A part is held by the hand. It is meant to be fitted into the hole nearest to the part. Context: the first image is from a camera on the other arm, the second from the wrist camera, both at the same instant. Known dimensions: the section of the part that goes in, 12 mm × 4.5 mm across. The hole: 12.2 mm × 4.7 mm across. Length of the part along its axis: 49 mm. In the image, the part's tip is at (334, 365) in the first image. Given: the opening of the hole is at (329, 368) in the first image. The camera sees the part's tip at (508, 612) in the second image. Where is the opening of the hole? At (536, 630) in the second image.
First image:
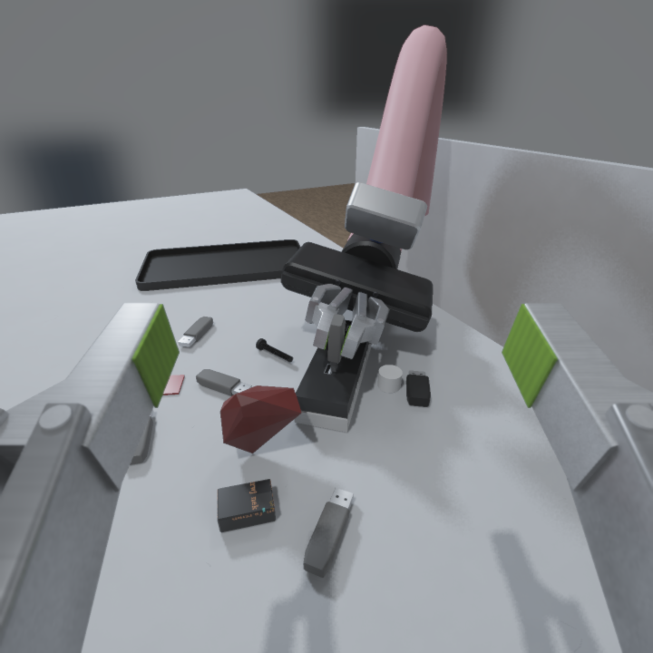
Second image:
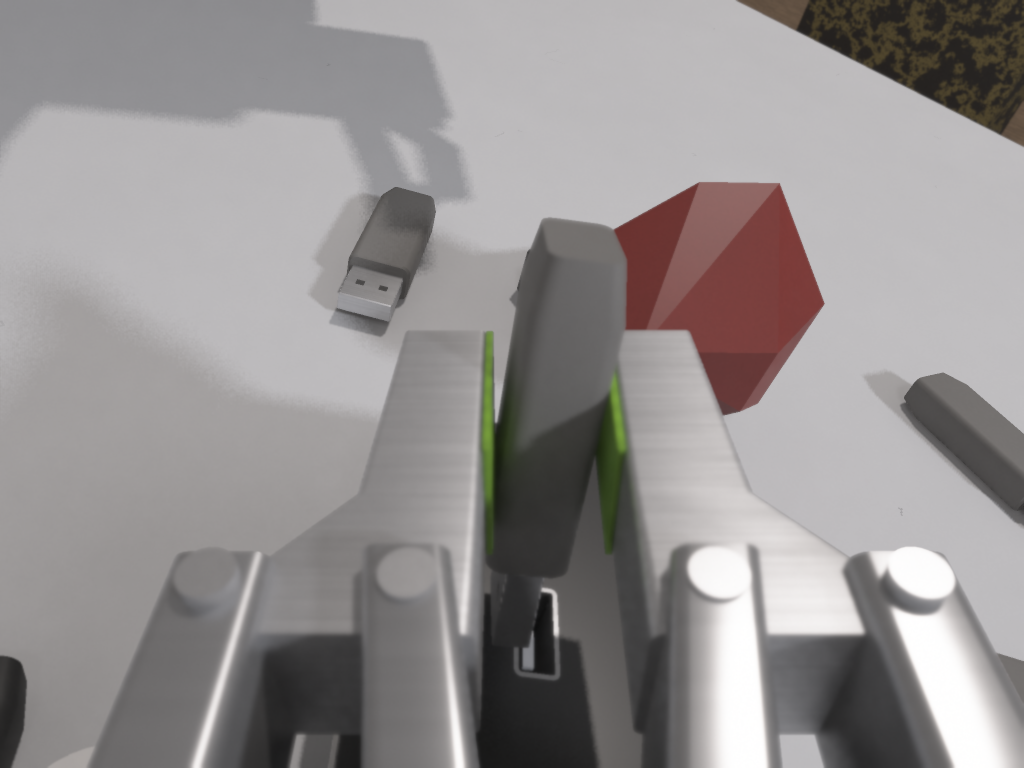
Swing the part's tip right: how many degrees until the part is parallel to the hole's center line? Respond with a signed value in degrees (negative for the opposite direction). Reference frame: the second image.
-8
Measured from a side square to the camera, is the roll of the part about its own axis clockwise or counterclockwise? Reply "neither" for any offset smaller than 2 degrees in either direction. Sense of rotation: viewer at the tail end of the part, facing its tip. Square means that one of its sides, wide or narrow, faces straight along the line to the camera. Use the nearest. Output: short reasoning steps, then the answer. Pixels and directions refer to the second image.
Across its tip, its midline runs from (490, 610) to (526, 613)
Square to the camera, that would run from (491, 608) to (526, 615)
So it's rolled about 10° counterclockwise
=> Counterclockwise
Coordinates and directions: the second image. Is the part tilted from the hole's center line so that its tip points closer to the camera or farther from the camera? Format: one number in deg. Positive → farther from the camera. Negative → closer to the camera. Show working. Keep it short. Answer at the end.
If it were straight, the part would be seen about 36° from end-on
It's seen about 47° from end-on
Its tail end leans 47 - 36 = 11° farther from the camera, so its tip points closer to the camera
=> -11
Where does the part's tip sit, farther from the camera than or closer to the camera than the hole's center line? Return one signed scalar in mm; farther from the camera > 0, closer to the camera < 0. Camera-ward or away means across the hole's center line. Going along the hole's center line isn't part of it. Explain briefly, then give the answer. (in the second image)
The second image: tip at (508, 612), hole at (536, 630)
The first image: tip at (334, 365), hole at (329, 368)
Let g be the gap along the axis, d the offset away from the second image's camera, and s the offset to the right in the second image
s ≈ -4.1 mm
In the second image it looks 0.6 mm out along the axis: 0.58 g + 0.81 d + 0.03 s = 0.6
In the first image it looks 2.3 mm out along the axis: 0.8 g - 0.5 d + 0.33 s = 2.3
Solving: g = 3.5 mm, d = -1.6 mm
=> -1.6
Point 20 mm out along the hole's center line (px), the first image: (329, 347)
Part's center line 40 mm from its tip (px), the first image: (337, 329)
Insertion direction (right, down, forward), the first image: [0.00, 0.85, 0.52]
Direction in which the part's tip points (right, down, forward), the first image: [-0.02, 0.71, 0.70]
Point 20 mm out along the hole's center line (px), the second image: (579, 534)
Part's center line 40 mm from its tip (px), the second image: (565, 323)
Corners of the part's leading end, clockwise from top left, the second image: (489, 577), (523, 580), (529, 649), (491, 647)
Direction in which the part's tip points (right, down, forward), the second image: [-0.15, 0.87, 0.48]
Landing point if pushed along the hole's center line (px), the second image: (502, 627)
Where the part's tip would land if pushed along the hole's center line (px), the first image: (334, 369)
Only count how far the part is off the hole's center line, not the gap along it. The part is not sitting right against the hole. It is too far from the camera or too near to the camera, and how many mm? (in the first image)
Too near to the camera, by 0.8 mm.
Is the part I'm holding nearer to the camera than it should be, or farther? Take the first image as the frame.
It's nearer than it should be.
